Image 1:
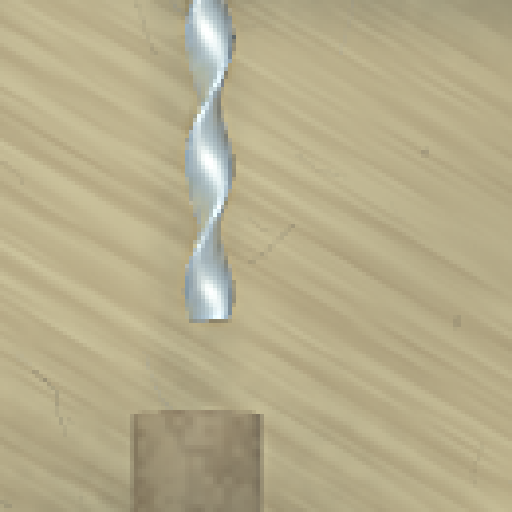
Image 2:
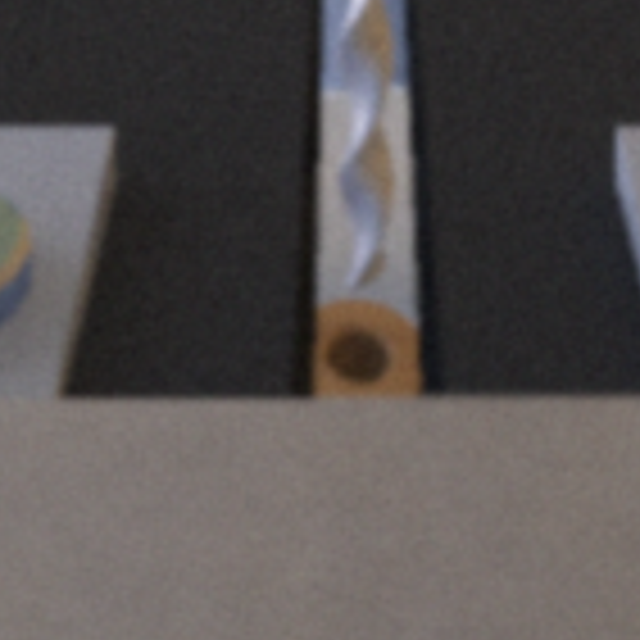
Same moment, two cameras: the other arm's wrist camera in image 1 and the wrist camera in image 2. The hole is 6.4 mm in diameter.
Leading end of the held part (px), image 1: (209, 320)
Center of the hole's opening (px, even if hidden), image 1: (196, 415)
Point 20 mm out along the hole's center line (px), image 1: (196, 232)
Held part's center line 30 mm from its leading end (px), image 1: (210, 44)
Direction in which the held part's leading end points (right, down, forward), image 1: [0.00, 1.00, -0.02]
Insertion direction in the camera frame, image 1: [0.00, 0.99, -0.10]
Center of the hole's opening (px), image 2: (359, 352)
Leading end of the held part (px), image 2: (366, 272)
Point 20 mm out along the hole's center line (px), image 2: (375, 174)
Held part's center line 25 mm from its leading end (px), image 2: (364, 42)
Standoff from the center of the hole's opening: 10 mm
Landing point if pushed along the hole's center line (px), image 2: (358, 363)
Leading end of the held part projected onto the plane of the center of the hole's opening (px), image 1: (209, 415)
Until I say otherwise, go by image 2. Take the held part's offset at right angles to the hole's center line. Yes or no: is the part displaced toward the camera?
Yes
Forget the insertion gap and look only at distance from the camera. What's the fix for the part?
Move it away from the camera.
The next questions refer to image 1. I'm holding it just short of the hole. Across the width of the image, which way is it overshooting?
To the right.
